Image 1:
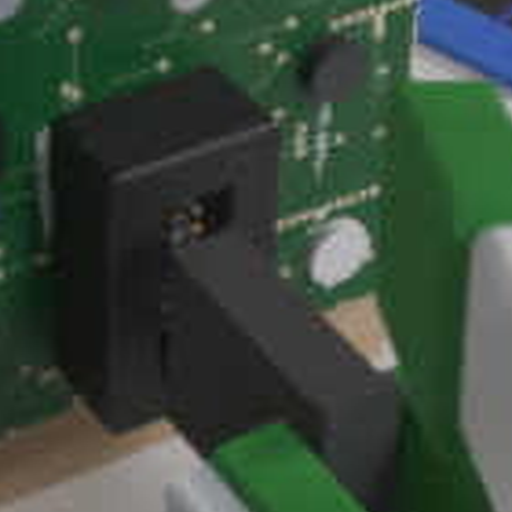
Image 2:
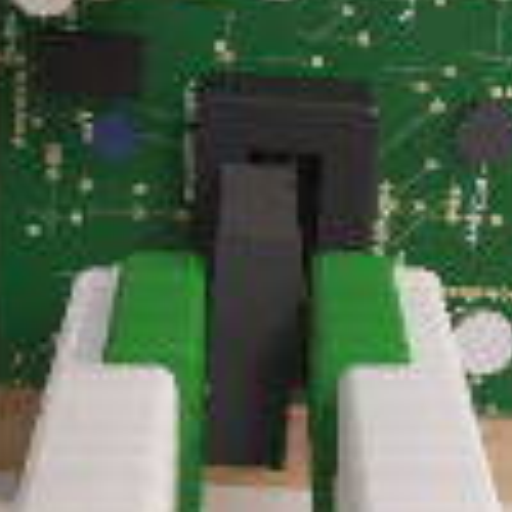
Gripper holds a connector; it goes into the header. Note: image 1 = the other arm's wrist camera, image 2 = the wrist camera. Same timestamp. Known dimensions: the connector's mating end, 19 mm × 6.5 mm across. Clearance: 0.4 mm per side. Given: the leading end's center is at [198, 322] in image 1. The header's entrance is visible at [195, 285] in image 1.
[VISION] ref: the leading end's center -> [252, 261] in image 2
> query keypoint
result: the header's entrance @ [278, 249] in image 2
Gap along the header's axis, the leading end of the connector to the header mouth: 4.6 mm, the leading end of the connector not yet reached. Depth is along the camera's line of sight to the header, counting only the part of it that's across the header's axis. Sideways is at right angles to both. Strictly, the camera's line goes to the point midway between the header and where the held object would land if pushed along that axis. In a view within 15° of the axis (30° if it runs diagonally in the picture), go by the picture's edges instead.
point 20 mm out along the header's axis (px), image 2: [280, 323]
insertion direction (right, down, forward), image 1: [-0.46, -0.50, 0.74]
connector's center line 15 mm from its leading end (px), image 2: [251, 317]
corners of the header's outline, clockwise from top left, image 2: [247, 148], [323, 153], [307, 346], [234, 341]
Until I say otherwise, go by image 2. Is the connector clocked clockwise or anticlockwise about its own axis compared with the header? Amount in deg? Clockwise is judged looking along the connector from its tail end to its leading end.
0°
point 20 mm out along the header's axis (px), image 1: [324, 423]
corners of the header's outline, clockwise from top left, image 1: [161, 209], [234, 183], [227, 356], [158, 382]
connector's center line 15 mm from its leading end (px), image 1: [295, 428]
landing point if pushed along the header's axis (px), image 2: [252, 245]
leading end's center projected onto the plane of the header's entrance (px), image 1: [170, 292]
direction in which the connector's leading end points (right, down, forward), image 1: [-0.46, -0.50, 0.74]
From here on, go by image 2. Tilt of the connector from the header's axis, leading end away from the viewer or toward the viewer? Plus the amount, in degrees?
0°
